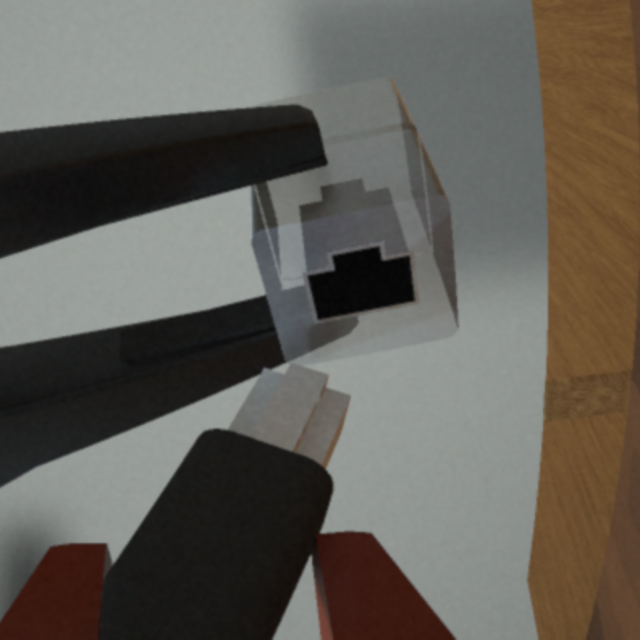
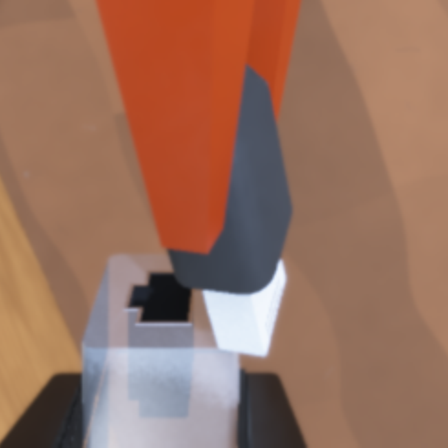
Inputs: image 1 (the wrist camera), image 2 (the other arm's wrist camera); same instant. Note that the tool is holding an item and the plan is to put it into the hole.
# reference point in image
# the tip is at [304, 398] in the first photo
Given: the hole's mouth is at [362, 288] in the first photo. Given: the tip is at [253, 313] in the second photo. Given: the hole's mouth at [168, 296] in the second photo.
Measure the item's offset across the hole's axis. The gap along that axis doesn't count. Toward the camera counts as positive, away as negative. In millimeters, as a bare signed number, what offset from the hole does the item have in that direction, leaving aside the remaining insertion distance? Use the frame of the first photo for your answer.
-14
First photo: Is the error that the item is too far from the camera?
Yes
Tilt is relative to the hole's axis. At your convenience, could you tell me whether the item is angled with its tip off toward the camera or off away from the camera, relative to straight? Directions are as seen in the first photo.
Away
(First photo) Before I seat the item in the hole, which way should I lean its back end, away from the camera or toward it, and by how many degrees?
Away from the camera, by 10 degrees.
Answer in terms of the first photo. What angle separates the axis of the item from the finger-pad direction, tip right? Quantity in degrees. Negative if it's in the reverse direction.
26
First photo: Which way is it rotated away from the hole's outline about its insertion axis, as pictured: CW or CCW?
CW
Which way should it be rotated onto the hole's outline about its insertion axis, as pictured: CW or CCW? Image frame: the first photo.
CCW
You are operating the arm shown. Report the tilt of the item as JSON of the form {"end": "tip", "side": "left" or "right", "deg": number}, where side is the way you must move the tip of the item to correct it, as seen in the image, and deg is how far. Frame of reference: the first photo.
{"end": "tip", "side": "left", "deg": 20}
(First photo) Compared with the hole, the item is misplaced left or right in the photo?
Left
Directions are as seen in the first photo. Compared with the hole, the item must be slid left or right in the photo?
Right
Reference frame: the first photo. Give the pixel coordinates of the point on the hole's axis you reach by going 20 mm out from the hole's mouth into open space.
[386, 416]
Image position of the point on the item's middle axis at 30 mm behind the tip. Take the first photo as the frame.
[208, 581]
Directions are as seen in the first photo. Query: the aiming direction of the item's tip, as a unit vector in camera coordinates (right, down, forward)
[0.43, -0.45, 0.78]
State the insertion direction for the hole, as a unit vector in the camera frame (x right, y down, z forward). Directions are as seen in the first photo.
[0.06, -0.57, 0.82]
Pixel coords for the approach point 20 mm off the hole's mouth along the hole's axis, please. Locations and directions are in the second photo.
[168, 173]
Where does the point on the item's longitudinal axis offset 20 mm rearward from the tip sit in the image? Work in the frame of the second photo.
[228, 213]
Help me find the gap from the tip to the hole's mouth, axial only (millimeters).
4 mm
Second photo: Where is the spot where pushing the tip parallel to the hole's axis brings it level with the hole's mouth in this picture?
[253, 339]
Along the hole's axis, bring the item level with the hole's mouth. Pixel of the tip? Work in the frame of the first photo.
[302, 376]
